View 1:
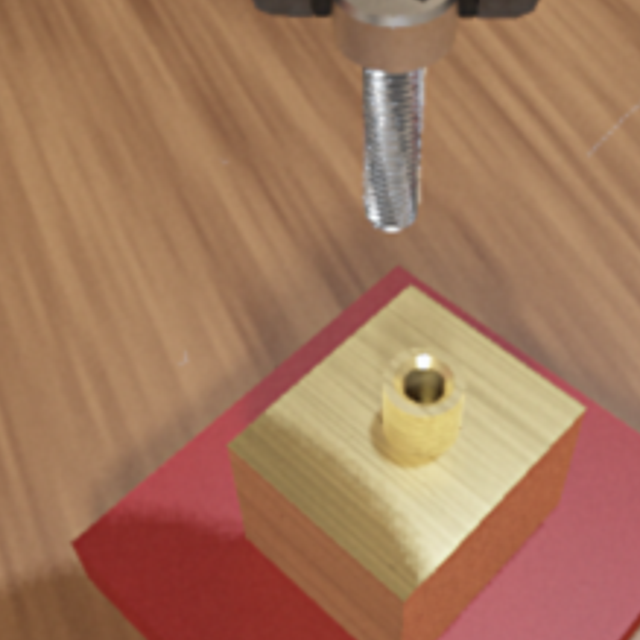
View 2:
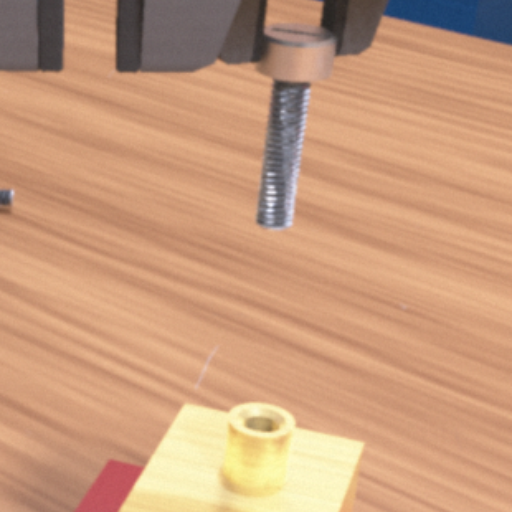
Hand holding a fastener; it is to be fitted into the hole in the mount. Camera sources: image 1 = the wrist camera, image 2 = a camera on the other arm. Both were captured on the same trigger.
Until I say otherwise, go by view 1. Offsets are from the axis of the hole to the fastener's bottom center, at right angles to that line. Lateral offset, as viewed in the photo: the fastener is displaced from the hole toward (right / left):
Left
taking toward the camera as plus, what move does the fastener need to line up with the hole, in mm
-4 mm
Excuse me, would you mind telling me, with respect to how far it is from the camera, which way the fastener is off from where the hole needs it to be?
Too near the camera
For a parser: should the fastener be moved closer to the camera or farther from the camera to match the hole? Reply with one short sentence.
It should be moved farther from the camera.
